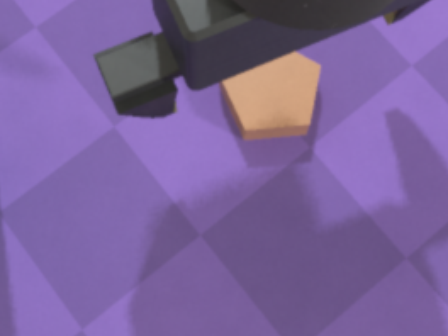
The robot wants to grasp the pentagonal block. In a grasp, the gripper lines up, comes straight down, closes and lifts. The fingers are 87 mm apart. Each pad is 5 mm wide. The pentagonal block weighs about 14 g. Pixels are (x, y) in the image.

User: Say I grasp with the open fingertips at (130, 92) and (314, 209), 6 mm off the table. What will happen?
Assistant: The fingers miss it, and close on air.
